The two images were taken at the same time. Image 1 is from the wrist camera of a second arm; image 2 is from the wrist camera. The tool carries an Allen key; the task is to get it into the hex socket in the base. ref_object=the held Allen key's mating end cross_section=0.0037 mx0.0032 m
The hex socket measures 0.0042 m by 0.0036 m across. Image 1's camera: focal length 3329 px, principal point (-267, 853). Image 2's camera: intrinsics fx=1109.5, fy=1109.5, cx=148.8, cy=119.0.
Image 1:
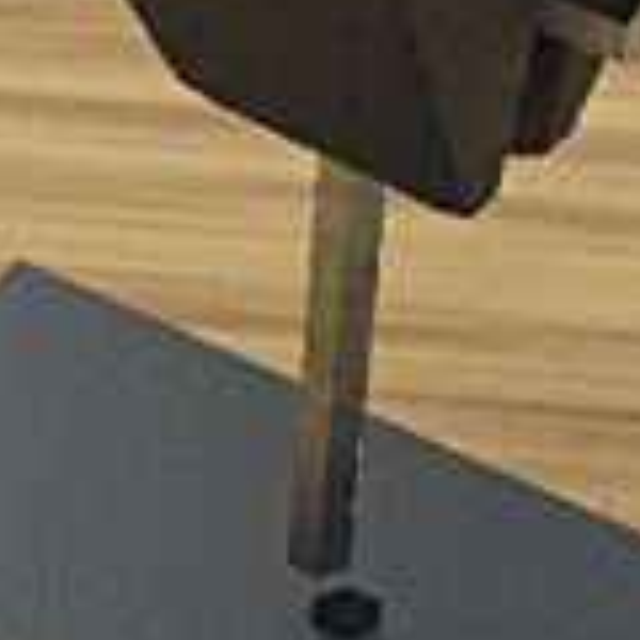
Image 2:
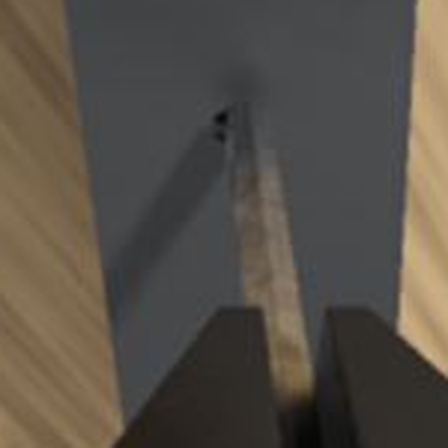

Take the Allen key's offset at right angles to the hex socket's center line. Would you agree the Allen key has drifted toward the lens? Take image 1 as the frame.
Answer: No
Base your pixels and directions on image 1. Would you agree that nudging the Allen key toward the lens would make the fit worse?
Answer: No
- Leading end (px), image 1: (319, 557)
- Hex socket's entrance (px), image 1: (346, 613)
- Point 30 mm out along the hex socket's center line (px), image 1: (390, 146)
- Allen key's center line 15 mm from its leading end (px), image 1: (338, 335)
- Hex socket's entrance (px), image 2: (236, 125)
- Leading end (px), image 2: (246, 117)
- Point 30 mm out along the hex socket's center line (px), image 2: (270, 417)
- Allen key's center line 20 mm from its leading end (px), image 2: (270, 295)
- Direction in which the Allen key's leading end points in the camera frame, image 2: [0.00, -0.55, 0.83]
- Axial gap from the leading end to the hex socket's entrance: 2.2 mm
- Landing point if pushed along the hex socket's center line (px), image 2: (244, 101)
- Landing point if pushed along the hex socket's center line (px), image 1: (317, 588)
